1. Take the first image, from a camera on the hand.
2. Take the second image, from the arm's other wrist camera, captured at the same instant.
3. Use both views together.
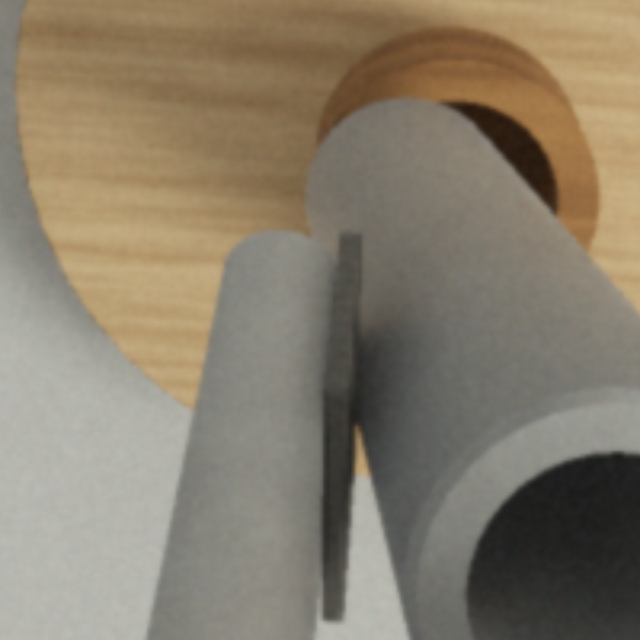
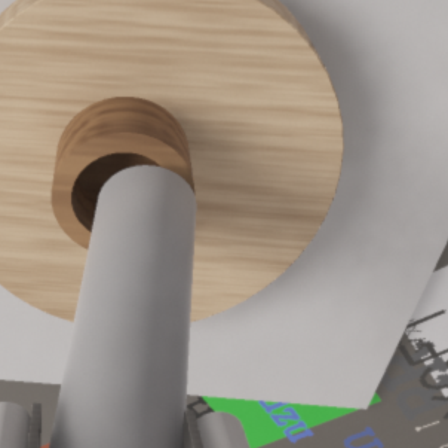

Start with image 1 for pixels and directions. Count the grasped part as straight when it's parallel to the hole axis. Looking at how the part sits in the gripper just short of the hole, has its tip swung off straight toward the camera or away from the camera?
Its tip has swung 5° away from the camera.
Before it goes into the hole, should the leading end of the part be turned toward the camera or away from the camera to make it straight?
toward
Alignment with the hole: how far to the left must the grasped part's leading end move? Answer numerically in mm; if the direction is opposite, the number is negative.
-5.4
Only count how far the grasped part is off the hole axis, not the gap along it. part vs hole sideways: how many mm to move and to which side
5.4 mm, right
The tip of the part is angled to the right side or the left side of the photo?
It is angled to the left side.
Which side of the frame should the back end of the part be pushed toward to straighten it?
Left
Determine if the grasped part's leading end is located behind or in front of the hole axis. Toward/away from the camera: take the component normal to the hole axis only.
In front
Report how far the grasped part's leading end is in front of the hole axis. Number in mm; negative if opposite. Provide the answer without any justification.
1.6
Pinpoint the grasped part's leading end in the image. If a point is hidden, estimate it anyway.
(404, 196)
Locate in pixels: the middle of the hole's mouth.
(453, 201)
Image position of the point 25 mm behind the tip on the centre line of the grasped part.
(432, 250)
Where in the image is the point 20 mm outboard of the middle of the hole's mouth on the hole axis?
(462, 261)
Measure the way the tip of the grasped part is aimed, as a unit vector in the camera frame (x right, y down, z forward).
[-0.06, -0.13, 0.99]
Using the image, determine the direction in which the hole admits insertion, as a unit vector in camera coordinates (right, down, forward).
[0.04, -0.22, 0.97]
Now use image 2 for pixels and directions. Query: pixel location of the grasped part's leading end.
(146, 207)
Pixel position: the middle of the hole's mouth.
(122, 198)
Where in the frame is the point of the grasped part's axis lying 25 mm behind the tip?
(137, 281)
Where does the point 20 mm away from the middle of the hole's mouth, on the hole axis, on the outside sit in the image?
(122, 249)
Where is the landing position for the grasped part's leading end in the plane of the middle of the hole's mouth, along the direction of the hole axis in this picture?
(146, 203)
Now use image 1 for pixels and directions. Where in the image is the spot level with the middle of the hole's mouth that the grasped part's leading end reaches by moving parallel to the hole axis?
(404, 192)
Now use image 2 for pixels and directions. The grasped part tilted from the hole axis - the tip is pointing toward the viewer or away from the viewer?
Toward
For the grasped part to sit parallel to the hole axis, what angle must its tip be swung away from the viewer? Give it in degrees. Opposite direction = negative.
5
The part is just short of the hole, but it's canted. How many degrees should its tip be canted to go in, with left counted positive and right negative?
+6°
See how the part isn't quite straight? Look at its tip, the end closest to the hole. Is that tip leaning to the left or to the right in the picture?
Right
